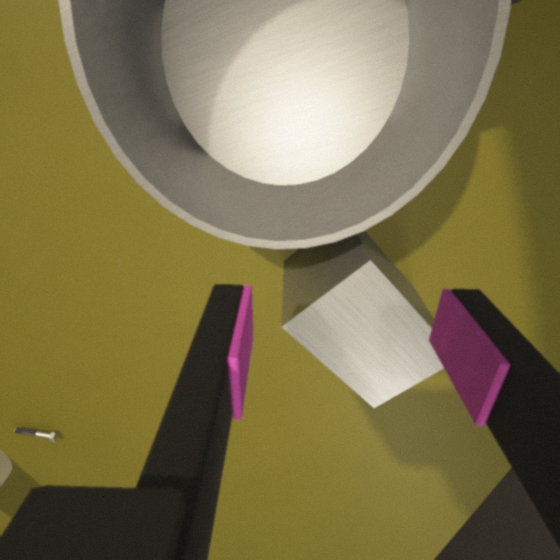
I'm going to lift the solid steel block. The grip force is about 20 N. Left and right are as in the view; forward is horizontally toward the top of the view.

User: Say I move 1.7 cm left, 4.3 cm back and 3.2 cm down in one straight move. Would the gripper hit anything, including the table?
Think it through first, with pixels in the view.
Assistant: Path of the gripper's tip: (343, 313) to (285, 352)
Height above the table: 11.1 cm to 7.9 cm
Nothing is in the way.
Answer: No

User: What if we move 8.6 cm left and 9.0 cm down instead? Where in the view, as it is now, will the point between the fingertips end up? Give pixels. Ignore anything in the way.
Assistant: (154, 213)

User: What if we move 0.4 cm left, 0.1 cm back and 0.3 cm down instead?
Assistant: (328, 310)

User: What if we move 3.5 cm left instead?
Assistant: (222, 311)

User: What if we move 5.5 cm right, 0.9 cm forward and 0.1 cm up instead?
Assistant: (550, 290)

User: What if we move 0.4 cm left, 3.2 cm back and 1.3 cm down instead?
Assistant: (319, 364)

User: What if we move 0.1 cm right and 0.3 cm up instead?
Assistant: (349, 318)

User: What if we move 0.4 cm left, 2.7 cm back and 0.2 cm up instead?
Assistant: (324, 386)
